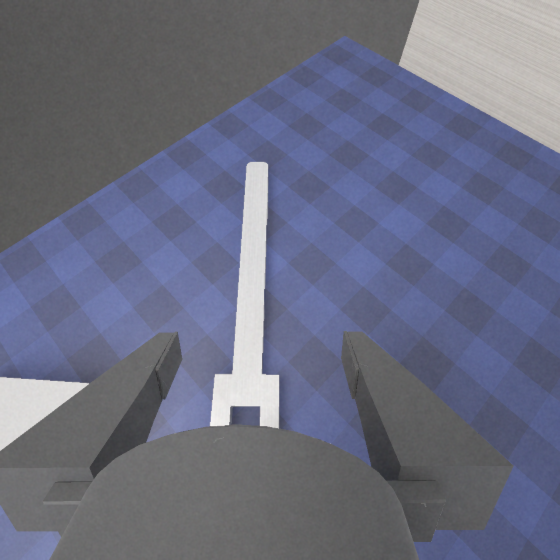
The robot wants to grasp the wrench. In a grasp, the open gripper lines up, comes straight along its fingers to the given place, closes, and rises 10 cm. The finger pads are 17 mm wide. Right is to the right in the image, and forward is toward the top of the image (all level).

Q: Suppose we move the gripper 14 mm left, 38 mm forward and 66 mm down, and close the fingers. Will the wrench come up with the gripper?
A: Yes.

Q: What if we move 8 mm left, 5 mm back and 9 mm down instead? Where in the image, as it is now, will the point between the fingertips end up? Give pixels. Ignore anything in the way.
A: (246, 357)

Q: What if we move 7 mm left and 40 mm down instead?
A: (253, 360)

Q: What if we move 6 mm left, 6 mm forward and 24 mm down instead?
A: (252, 345)

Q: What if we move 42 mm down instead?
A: (265, 360)
